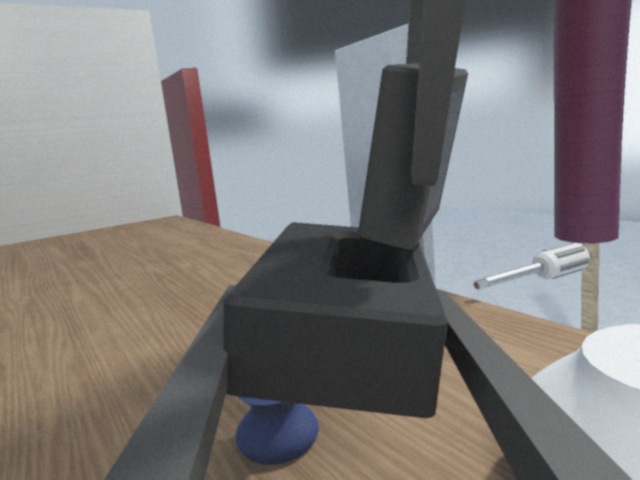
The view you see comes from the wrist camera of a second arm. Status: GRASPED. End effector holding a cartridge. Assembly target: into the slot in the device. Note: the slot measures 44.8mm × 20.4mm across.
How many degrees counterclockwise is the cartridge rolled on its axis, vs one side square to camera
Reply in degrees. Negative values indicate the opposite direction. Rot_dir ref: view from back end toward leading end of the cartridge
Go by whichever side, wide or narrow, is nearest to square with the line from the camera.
-10.7

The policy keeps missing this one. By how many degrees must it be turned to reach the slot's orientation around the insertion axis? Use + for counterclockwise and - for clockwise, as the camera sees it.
16.1°

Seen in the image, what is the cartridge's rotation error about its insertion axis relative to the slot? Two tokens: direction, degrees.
clockwise 16.1

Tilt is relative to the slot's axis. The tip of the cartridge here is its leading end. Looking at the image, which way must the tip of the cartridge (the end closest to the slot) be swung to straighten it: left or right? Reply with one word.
right

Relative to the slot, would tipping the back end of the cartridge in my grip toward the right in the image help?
No

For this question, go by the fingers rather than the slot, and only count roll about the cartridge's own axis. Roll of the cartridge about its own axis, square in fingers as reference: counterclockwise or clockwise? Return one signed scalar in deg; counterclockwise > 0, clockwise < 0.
-15.8

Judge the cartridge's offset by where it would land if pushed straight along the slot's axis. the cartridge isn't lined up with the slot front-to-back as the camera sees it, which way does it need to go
forward, toward the camera

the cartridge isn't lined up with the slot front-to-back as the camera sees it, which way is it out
back, away from the camera

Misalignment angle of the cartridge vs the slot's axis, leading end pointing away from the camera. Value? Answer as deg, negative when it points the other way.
8.8

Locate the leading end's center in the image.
[401, 223]

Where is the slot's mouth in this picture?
[369, 252]

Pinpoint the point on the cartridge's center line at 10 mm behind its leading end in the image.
[407, 191]

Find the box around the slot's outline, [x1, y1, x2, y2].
[324, 231, 412, 282]

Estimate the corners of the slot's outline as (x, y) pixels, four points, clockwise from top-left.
[339, 231], [402, 236], [412, 282], [324, 274]

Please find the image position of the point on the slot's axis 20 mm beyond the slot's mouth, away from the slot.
[375, 180]

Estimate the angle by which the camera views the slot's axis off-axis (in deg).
74.6 degrees

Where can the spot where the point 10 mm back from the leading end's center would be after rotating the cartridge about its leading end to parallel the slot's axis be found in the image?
[404, 190]

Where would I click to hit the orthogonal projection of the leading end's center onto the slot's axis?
[371, 230]
